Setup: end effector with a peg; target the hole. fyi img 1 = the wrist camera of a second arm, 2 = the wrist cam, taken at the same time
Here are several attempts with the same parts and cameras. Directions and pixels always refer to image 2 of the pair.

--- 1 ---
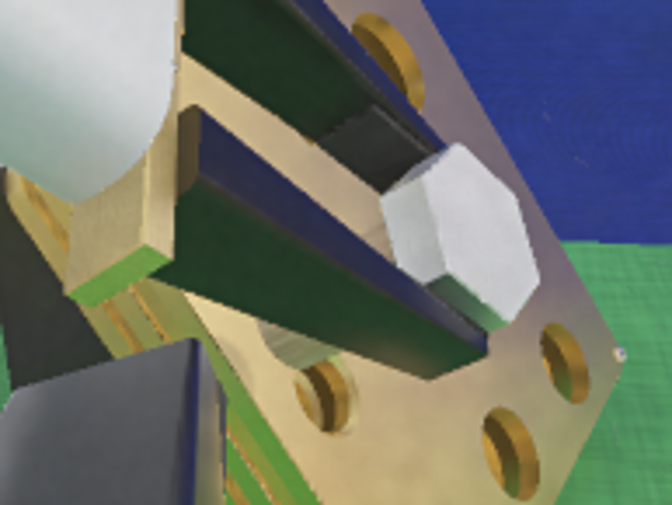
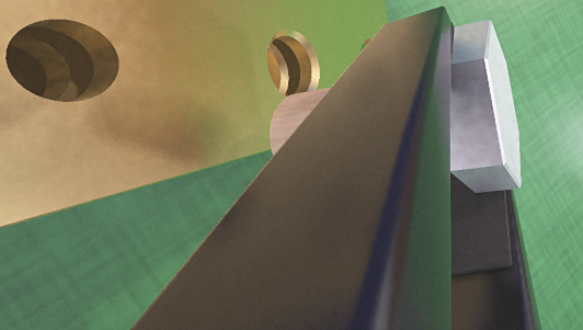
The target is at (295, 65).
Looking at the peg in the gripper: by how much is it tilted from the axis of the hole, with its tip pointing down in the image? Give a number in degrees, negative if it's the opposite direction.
0
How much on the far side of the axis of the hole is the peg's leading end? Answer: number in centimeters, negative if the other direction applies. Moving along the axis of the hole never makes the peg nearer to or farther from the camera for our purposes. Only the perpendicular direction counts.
-2.73
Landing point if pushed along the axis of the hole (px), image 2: (243, 143)

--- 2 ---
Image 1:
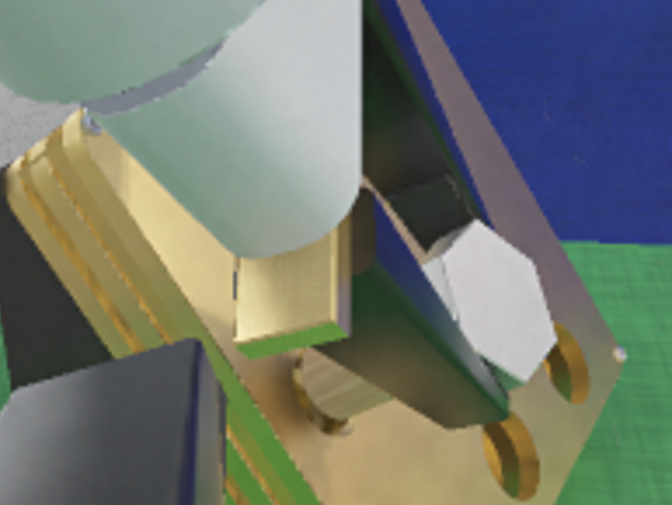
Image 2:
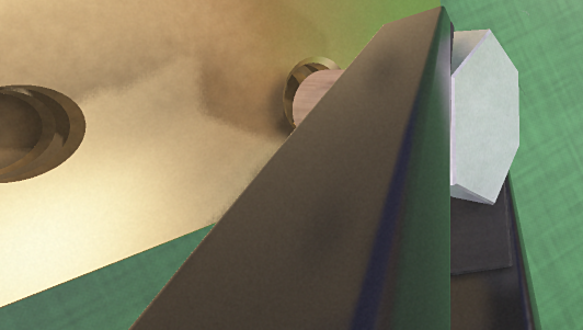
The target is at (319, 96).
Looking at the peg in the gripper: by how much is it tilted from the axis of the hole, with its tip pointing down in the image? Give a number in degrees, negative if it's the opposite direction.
-4
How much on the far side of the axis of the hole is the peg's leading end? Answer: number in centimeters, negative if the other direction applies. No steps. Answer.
-0.31
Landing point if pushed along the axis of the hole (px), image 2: (312, 106)

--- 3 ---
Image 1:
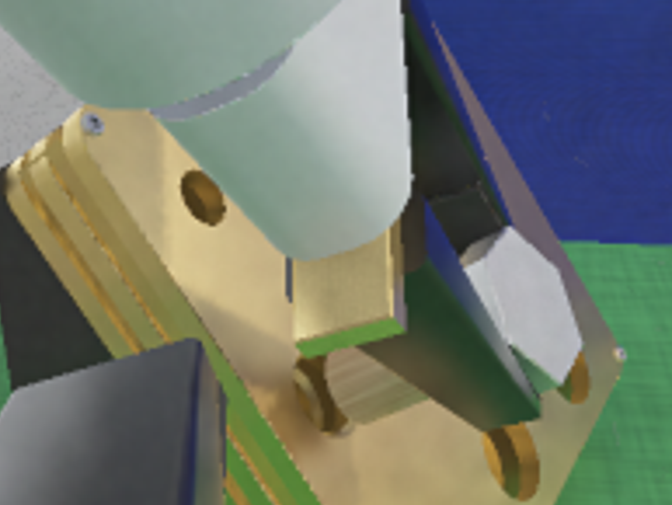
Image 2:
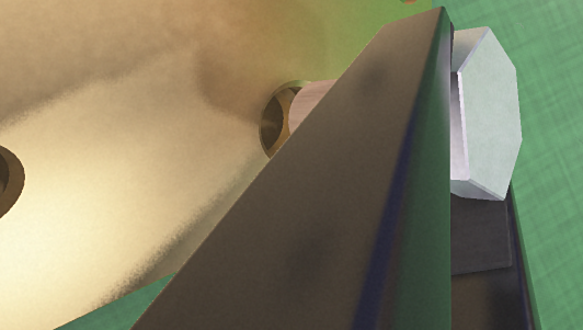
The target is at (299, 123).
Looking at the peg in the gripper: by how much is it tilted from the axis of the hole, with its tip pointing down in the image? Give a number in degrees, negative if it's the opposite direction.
2
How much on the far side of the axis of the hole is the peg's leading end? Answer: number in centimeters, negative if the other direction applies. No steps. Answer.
0.13
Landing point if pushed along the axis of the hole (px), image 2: (304, 117)

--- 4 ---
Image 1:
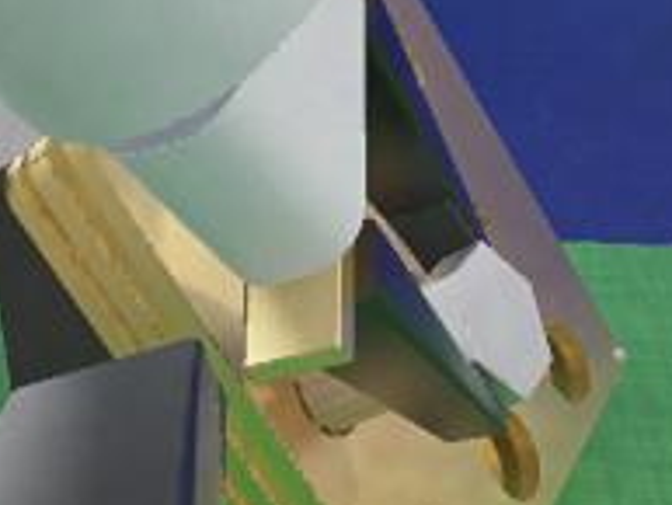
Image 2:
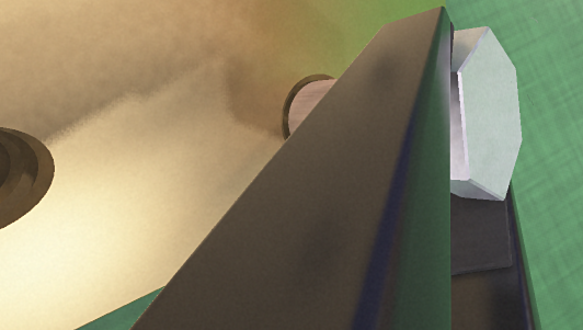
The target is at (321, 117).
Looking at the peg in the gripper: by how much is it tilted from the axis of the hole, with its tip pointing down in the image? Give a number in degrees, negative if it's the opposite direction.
0
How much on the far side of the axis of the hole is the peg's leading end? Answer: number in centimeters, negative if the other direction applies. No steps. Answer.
0.00
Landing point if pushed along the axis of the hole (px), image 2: (321, 117)

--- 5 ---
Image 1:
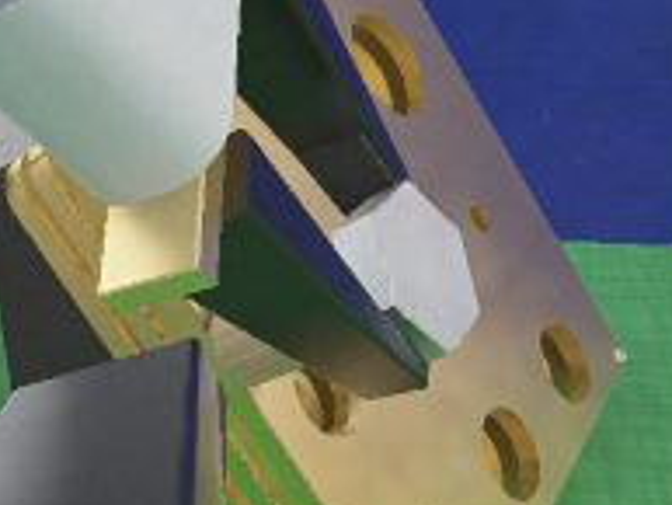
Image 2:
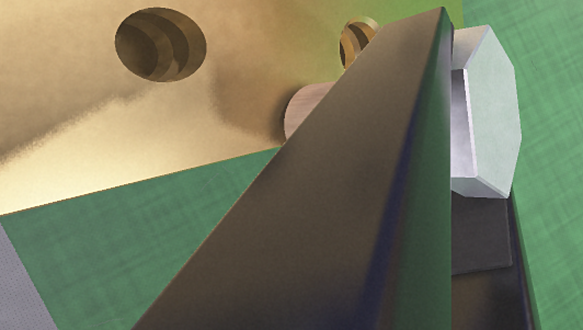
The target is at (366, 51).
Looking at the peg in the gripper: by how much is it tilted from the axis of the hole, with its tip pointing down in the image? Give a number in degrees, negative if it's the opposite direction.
1
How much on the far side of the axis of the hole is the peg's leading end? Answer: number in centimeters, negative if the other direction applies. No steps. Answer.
-2.66
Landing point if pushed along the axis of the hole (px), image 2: (310, 121)
